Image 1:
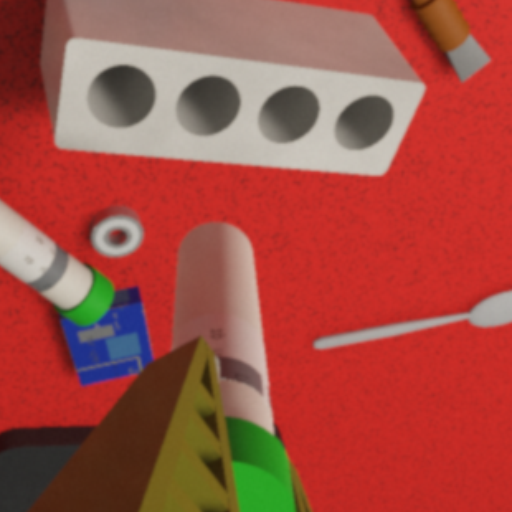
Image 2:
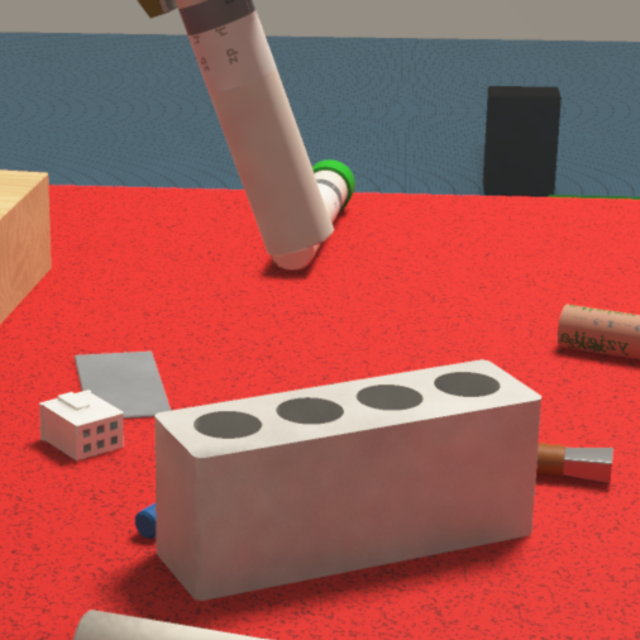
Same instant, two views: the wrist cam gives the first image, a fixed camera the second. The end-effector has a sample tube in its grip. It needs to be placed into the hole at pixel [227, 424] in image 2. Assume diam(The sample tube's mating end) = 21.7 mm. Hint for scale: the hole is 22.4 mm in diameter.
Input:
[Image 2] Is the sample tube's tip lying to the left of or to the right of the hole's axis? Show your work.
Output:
Leading end at [301, 243], hole at [227, 424]
Gap along the axis ≈ 62.6 mm
Pushed straight in, it lands at [297, 428]
Its miss has a component of 70.2 px to the right
Scale that way ≈ 3.1 px/mm
Offset = 70.2 / 3.1 = 22.6 mm
Answer: right
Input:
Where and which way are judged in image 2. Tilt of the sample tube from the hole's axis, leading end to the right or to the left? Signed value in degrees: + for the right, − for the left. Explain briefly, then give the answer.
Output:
Leading end at [301, 243]
50 mm back along its center line: [247, 92]
If it were straight, that would be at [304, 85]
The difference has a component of 57.5 px to the left
At about 3.32 px/mm, that's 57.5 / 3.32 = 17.3 mm
Its back end leans asin(17.3 / 50) = 20° that way, so its leading end points to the right
Answer: 20
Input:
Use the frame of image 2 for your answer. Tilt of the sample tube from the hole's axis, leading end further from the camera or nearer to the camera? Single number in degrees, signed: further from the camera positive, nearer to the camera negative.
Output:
-6
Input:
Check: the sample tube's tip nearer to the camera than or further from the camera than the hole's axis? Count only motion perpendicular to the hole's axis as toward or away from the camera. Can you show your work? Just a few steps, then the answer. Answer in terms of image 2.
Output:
Image 2: leading end at [301, 243], hole at [227, 424]
Image 1: leading end at [215, 255], hole at [121, 97]
Let g be the gap along the axis, d the offset away from image 2's camera, and s the offset to the right in image 2
s ≈ 22.6 mm
In image 2 it looks 56.1 mm out along the axis: 0.91 g + 0.41 d - 0.01 s = 56.1
In image 1 it looks 48.6 mm out along the axis: 0.52 g - 0.56 d + 0.64 s = 48.6
Solving: g = 63.0 mm, d = -2.5 mm
Answer: nearer
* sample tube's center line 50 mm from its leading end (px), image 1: [217, 345]
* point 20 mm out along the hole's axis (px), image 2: [227, 367]
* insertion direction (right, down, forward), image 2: [0.01, 0.93, 0.37]
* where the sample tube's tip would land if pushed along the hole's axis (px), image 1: [172, 134]
